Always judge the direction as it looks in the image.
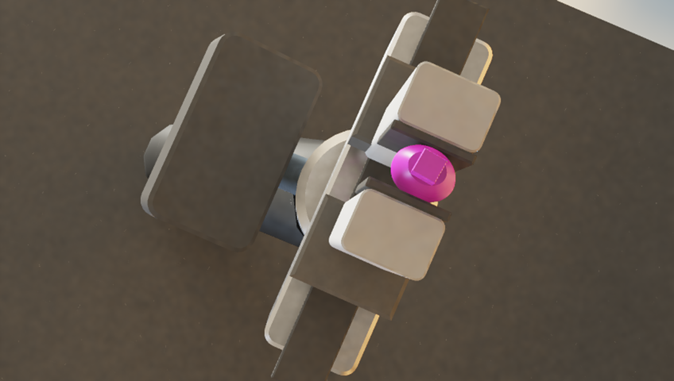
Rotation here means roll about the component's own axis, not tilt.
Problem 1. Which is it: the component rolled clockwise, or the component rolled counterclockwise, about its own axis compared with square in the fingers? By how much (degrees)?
Clockwise, 6 degrees
